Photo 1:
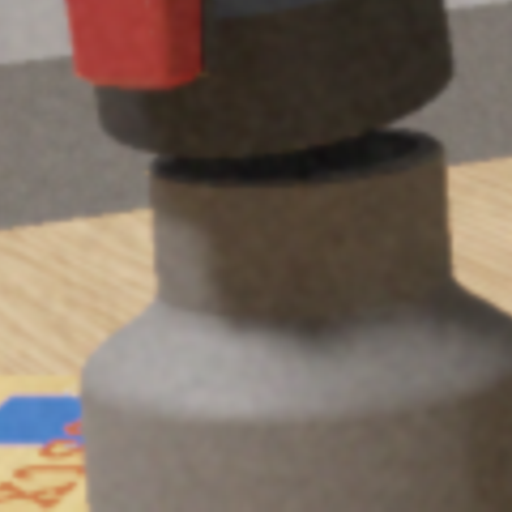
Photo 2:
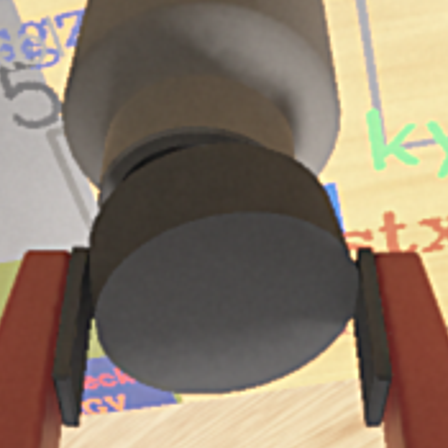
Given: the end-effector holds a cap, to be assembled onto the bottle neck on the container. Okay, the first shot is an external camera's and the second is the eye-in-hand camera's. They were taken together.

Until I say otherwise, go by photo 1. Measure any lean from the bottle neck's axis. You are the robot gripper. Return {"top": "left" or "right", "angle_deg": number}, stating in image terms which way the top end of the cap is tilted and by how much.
{"top": "left", "angle_deg": 5}

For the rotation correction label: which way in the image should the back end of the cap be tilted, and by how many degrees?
Right, 5°

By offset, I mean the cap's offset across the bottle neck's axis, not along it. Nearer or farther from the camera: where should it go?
farther

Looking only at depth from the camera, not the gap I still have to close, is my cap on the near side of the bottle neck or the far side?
It's on the near side.

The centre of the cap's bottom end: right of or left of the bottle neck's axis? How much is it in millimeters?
left, 1.4 mm

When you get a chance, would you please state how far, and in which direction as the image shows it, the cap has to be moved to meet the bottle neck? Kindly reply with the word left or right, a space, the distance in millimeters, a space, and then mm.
right 1.4 mm

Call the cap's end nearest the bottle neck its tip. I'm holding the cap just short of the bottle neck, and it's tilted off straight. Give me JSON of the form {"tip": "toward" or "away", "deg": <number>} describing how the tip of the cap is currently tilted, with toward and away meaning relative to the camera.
{"tip": "away", "deg": 9}

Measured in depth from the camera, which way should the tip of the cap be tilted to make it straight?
Toward the camera
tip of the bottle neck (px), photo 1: (296, 151)
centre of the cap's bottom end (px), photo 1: (276, 94)
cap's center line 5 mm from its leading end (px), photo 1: (269, 41)
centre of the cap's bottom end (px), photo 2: (212, 241)
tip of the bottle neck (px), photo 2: (197, 210)
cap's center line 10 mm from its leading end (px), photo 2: (225, 297)
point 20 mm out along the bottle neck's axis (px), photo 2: (194, 323)
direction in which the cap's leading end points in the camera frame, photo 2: [-0.21, -0.70, 0.68]
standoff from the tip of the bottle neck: 5.5 mm
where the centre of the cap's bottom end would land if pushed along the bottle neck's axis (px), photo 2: (213, 212)
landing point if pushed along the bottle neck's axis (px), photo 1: (280, 155)
